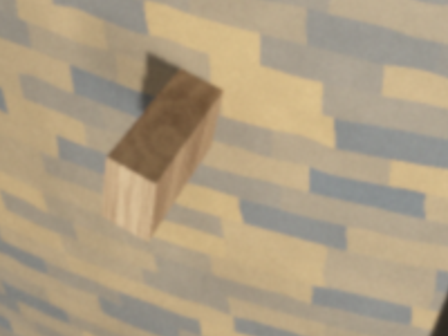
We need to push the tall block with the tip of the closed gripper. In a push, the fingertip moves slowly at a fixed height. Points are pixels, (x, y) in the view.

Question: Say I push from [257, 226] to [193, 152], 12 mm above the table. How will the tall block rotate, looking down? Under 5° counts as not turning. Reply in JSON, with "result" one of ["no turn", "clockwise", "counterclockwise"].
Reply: {"result": "clockwise"}
